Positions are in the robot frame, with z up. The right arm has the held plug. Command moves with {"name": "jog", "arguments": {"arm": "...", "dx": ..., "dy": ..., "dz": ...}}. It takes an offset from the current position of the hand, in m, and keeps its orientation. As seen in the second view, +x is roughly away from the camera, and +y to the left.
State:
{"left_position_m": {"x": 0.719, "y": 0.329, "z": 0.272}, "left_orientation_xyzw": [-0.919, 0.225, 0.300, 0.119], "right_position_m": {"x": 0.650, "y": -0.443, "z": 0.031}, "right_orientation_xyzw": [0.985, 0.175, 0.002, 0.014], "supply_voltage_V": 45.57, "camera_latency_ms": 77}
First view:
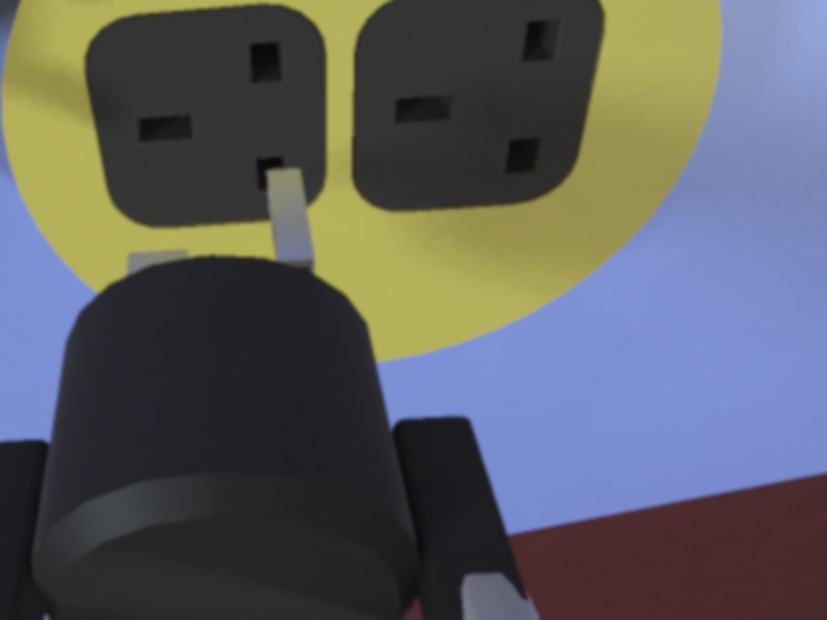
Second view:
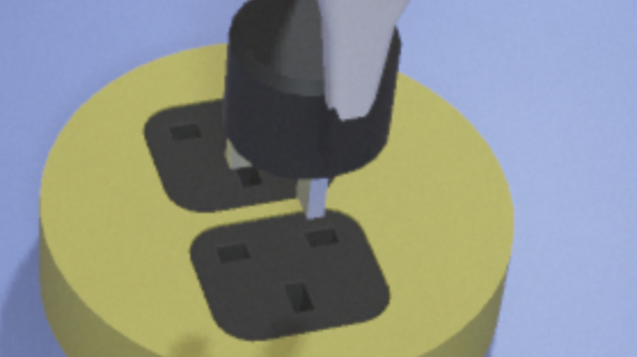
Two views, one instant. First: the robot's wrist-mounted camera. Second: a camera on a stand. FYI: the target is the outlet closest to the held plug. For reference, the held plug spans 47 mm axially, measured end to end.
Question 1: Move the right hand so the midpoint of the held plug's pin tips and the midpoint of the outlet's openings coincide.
{"name": "jog", "arguments": {"arm": "right", "dx": 0.000, "dy": 0.000, "dz": -0.030}}
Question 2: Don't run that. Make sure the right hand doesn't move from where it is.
{"name": "jog", "arguments": {"arm": "right", "dx": 0.000, "dy": 0.000, "dz": 0.000}}
